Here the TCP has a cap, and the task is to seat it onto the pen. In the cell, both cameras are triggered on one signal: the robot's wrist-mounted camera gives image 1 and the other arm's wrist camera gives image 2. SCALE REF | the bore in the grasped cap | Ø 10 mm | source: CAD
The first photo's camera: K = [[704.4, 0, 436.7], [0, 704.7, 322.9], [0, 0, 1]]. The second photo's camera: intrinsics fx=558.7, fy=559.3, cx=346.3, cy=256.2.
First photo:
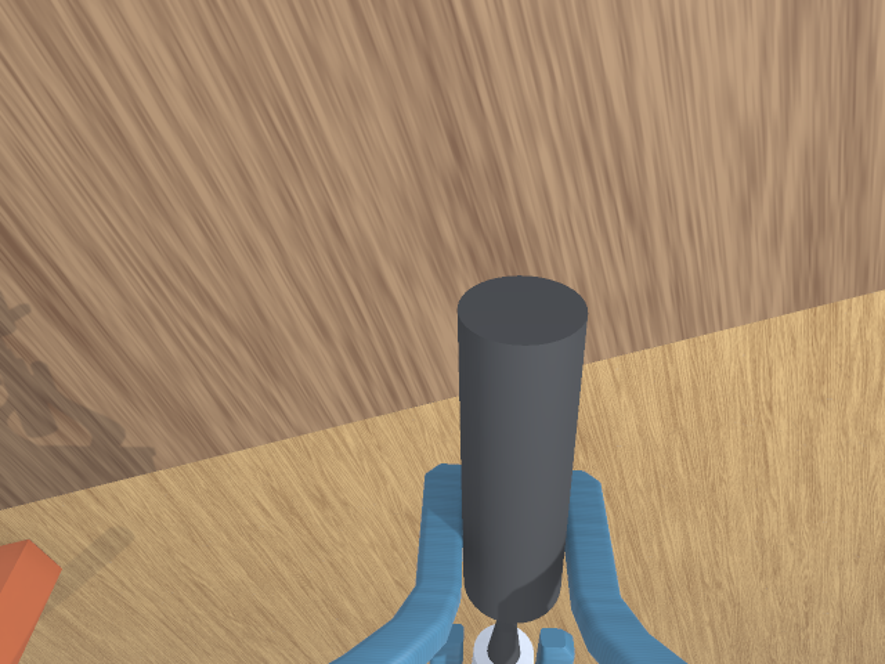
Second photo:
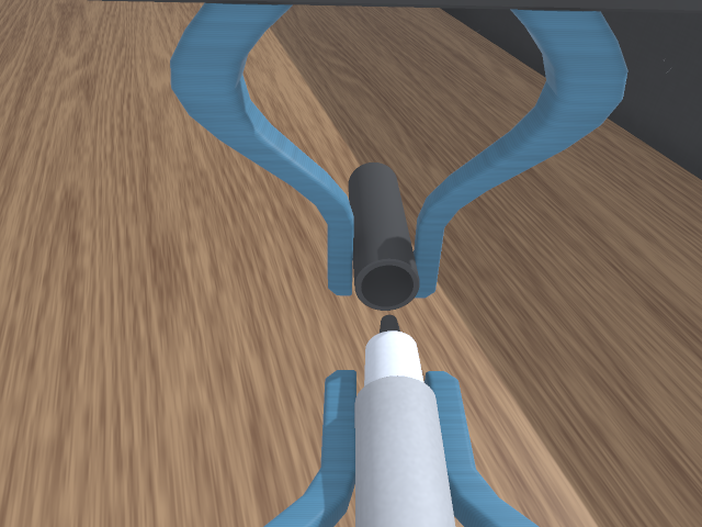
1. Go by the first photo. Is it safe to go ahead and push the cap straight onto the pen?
Not yet. Swing the cap's tail end 2.2° to the right, pivoting on its leading end. Then guide it straight on.
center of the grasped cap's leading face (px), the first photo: x=512, y=581
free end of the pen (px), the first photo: x=506, y=623
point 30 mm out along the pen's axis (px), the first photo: x=521, y=470
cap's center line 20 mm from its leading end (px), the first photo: x=516, y=469
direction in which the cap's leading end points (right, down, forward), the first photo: [0.04, 0.83, 0.55]
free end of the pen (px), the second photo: x=388, y=320
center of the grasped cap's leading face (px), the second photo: x=387, y=286
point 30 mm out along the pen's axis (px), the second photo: x=381, y=227
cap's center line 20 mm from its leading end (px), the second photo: x=379, y=230
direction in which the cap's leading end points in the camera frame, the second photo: [0.03, 0.57, -0.82]
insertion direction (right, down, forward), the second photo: [-0.01, 0.59, -0.81]
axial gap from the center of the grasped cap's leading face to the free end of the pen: 9.5 mm
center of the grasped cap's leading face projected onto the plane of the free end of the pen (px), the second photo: x=390, y=320
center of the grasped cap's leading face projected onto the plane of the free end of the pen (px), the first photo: x=507, y=623
